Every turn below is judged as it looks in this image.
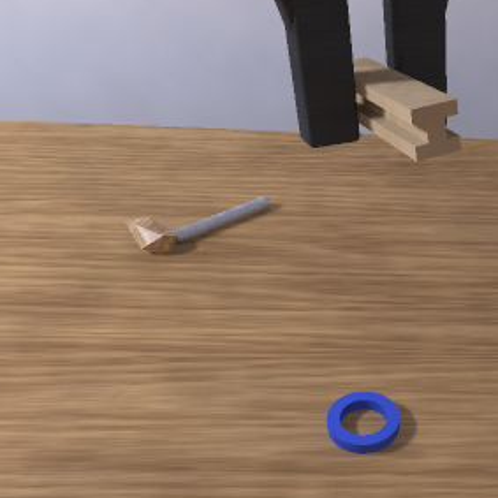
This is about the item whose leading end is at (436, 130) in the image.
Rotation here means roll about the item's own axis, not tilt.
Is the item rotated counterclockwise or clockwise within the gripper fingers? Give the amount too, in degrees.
counterclockwise, 5°
